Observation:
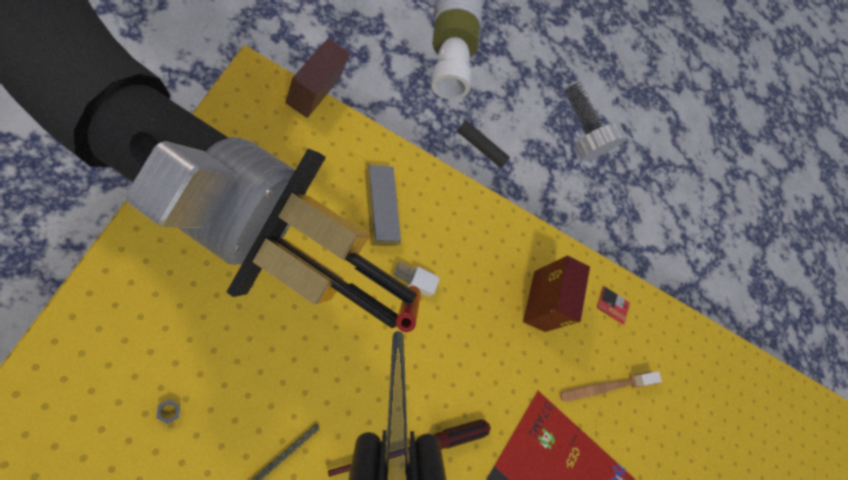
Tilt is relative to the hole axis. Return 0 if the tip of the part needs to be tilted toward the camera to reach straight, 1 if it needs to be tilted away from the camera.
0
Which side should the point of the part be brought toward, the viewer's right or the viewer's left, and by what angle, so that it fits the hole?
The viewer's right, 3°
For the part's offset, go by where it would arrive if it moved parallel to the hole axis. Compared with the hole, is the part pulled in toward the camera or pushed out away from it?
Pulled in
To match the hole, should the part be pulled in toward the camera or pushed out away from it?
Pushed out
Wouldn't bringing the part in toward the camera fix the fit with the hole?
No
